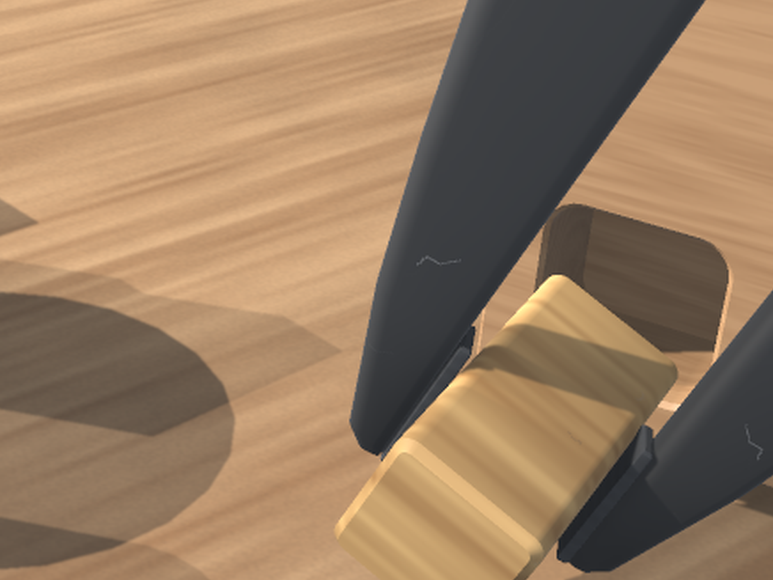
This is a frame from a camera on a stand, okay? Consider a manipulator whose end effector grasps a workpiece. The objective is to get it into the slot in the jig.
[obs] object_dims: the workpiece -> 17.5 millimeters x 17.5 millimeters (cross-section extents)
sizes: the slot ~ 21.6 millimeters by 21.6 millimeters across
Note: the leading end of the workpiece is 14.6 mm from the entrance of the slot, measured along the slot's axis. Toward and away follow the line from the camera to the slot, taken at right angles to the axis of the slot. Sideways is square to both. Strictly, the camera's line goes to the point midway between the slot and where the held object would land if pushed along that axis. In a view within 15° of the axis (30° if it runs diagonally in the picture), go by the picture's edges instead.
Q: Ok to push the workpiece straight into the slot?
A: No. Swing the workpiece's back end 4 degrees towards the camera, pivoting on its tip. Turn it 24 degrees counterclockwise, as seen from its back end. Then slide it straight in.
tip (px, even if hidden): (583,365)
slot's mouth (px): (626,308)
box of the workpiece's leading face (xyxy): [495, 275, 676, 452]
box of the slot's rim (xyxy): [528, 200, 733, 415]
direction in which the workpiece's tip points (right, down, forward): [0.48, -0.43, 0.76]
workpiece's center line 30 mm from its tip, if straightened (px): (476,501)
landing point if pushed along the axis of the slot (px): (626,310)
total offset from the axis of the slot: 0.2 mm
